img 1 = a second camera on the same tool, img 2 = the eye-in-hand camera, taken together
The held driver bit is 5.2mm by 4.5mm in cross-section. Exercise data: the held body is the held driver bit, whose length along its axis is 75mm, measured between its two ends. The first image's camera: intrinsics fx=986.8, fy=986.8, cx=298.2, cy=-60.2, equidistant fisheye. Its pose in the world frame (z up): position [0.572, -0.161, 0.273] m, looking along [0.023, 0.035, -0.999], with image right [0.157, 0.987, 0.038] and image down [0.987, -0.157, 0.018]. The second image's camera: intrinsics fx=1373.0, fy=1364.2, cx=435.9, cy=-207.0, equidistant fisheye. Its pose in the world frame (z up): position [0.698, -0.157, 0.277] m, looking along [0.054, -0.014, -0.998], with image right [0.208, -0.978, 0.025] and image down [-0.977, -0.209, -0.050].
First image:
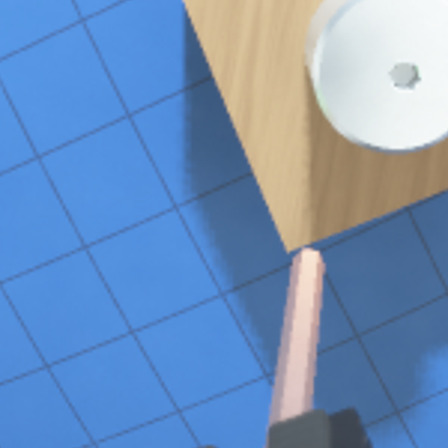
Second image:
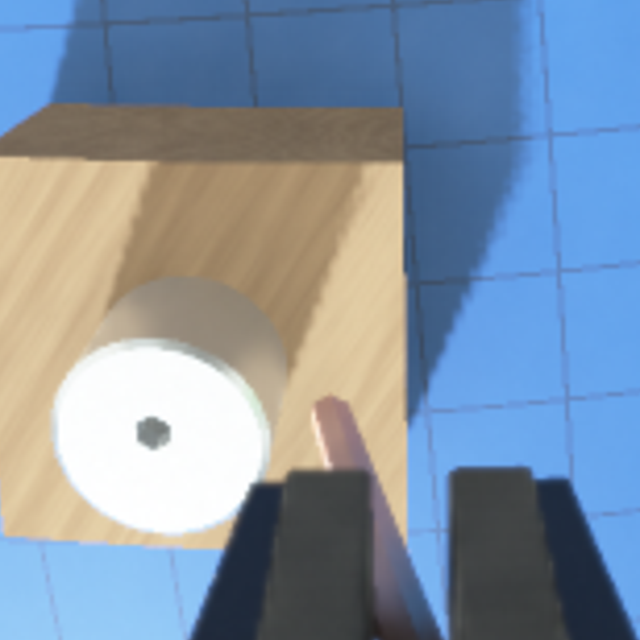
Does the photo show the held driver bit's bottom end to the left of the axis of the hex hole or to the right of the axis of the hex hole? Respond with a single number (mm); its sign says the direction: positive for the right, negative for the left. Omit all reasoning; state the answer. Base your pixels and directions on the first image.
-20.1
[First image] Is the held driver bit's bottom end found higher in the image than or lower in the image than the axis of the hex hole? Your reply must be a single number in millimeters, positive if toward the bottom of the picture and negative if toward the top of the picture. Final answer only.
26.2
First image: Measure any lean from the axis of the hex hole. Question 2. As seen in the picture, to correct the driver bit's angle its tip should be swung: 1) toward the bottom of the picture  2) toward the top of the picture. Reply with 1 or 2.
1
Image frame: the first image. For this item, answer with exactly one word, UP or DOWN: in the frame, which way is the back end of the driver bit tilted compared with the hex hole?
DOWN
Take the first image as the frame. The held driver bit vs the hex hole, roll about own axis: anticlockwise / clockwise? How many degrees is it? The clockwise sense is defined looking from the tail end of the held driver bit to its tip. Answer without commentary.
0.0 degrees
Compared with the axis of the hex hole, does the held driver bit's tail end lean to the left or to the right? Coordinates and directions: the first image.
left
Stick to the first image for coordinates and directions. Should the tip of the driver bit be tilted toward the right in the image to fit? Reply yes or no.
no
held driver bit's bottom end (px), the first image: (308, 260)
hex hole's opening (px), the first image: (405, 76)
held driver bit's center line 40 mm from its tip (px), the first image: (292, 401)
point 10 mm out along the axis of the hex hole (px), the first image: (413, 84)
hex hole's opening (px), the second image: (153, 433)
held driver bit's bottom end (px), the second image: (330, 412)
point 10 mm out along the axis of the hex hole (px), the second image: (141, 460)
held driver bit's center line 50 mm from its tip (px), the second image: (384, 570)
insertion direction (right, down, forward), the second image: [-0.02, 0.05, 1.00]
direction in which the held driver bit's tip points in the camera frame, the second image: [-0.17, 0.15, 0.97]
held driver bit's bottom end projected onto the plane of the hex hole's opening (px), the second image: (340, 333)
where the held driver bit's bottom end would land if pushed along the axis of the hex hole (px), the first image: (301, 209)
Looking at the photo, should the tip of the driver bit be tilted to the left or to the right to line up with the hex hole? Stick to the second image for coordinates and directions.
To the right.
